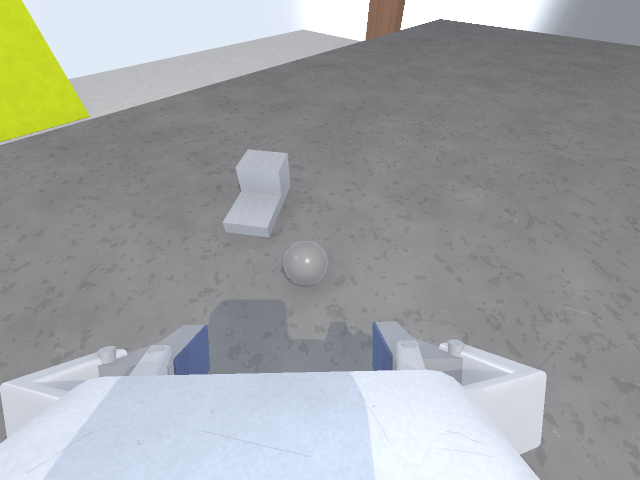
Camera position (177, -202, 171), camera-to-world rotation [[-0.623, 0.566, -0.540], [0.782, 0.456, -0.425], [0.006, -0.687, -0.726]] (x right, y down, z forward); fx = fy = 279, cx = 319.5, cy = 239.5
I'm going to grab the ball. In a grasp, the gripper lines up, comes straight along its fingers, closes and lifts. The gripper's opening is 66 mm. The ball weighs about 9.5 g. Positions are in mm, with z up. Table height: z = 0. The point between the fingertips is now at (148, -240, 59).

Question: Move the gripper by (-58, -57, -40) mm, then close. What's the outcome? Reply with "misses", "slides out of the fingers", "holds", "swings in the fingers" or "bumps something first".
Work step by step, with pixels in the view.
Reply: Open fingertips: (244, 256) and (338, 255)
Their height above the table: 20 mm
Way in: clear.
The fingers overlap it by 15 mm from their tips.
Width at the pads: 30 mm
Once gripped, the pads press on it about 10° from head-on.
Weight: about 9.5 g
Center of mass: (305, 262)
The pads can hold that.
Answer: holds

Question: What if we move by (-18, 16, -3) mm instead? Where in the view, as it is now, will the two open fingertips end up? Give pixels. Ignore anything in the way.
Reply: (270, 340) and (426, 337)

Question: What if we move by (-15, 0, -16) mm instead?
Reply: (244, 337) and (383, 334)

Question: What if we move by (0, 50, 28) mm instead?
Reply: (298, 424) and (554, 417)
